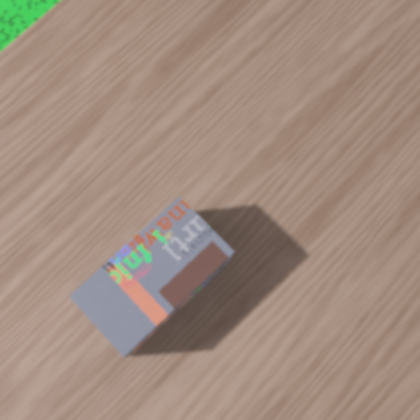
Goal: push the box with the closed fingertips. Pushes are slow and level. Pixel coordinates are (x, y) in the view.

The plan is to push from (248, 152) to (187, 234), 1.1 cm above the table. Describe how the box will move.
It slides along with almost no turn.

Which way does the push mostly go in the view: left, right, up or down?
down
